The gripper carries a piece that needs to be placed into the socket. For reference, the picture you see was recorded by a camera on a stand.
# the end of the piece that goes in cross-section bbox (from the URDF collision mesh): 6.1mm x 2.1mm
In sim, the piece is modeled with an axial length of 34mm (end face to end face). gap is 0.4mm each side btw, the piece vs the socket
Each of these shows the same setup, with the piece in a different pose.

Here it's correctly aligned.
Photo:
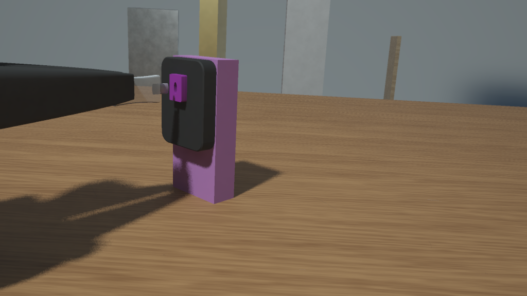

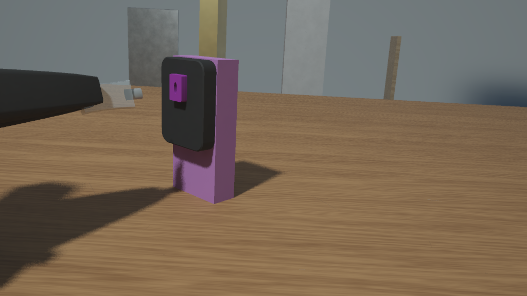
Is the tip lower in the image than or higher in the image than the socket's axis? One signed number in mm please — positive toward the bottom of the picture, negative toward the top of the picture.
1.9
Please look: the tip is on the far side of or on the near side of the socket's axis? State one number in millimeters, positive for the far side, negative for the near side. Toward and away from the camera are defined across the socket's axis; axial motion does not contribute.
2.5
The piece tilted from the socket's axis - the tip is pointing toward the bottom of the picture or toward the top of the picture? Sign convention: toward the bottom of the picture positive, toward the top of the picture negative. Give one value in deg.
-2
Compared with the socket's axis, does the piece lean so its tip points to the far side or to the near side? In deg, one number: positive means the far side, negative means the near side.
-3
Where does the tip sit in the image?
(141, 93)
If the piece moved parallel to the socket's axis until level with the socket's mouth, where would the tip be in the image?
(173, 91)

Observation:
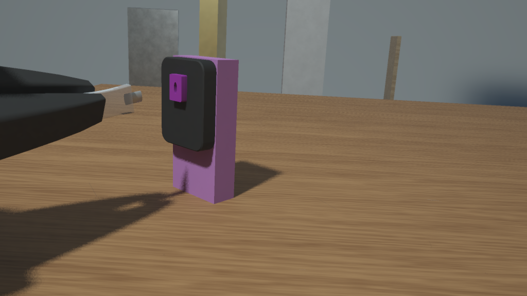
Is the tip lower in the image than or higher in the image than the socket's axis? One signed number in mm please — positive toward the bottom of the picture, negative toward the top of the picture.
3.4
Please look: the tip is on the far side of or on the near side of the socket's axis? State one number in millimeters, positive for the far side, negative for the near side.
-2.9
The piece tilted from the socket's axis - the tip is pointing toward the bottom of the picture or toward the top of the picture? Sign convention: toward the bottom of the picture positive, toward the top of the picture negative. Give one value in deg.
-8
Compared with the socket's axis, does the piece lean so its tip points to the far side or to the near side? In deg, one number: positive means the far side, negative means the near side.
-1
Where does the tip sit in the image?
(141, 96)
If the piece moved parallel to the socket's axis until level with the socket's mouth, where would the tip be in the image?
(178, 93)

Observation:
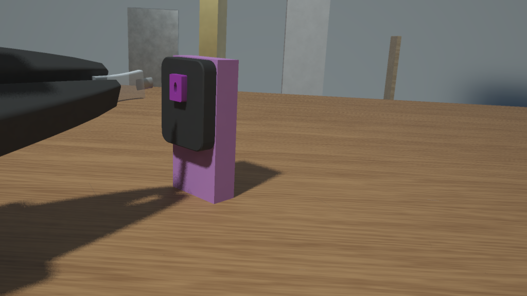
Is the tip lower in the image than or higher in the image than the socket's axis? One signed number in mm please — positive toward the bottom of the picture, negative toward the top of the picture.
-3.7
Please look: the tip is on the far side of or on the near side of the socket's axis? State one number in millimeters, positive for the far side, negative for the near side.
-0.8
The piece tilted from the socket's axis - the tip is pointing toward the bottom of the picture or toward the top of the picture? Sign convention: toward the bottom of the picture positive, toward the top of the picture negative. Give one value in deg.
-6
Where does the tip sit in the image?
(151, 82)
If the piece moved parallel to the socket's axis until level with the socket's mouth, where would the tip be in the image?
(175, 81)

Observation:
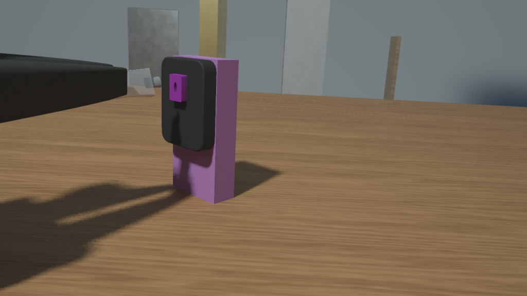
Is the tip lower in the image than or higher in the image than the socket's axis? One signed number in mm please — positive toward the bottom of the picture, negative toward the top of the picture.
-3.8
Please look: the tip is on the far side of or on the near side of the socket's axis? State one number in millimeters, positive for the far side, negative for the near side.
-2.0
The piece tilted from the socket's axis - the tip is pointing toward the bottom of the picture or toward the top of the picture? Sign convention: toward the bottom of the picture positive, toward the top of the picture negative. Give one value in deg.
-1
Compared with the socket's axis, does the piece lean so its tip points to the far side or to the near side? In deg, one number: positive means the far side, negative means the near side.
1
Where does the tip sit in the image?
(160, 82)
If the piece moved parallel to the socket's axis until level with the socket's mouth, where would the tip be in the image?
(176, 81)

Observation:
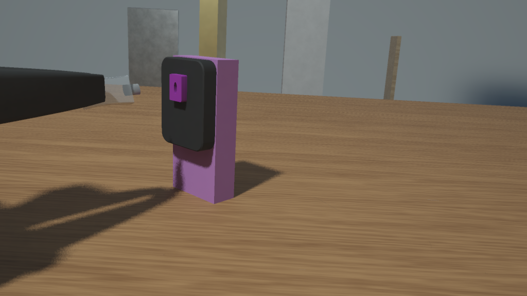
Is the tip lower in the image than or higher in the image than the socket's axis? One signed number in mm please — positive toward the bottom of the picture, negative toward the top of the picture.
-0.4
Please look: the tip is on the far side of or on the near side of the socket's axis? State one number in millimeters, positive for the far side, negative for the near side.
3.1
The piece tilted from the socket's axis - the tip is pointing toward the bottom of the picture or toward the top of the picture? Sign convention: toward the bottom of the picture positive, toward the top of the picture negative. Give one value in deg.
-1
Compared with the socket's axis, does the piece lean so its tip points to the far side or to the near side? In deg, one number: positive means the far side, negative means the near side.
5
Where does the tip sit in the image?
(138, 89)
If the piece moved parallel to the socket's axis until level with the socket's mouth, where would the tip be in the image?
(172, 87)

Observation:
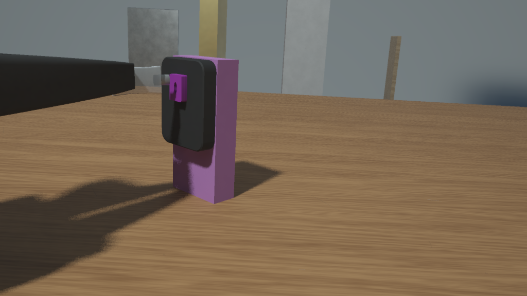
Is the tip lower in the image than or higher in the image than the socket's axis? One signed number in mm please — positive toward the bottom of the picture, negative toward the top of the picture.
-4.8
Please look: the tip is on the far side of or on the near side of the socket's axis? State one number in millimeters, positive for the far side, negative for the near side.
-1.8
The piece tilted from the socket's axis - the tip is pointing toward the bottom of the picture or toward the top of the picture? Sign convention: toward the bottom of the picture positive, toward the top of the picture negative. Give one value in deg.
1
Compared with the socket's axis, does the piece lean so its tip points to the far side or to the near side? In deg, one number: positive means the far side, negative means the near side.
-2
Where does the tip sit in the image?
(168, 79)
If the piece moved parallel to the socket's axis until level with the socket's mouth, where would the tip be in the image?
(176, 79)

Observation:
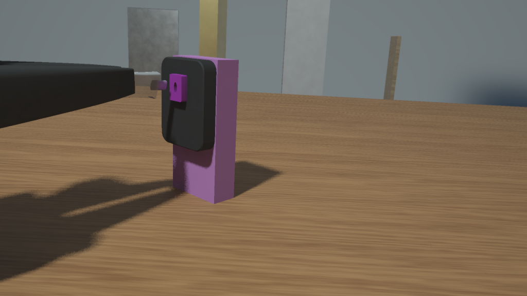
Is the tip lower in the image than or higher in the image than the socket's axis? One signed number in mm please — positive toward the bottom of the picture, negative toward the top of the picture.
-1.7
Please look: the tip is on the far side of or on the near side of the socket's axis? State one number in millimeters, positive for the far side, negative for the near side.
6.0
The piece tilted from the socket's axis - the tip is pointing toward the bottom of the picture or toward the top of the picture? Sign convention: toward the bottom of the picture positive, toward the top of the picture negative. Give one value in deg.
3
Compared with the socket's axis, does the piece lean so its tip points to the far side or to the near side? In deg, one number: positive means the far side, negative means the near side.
0
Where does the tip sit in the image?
(165, 85)
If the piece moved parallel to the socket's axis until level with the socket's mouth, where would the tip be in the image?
(169, 85)
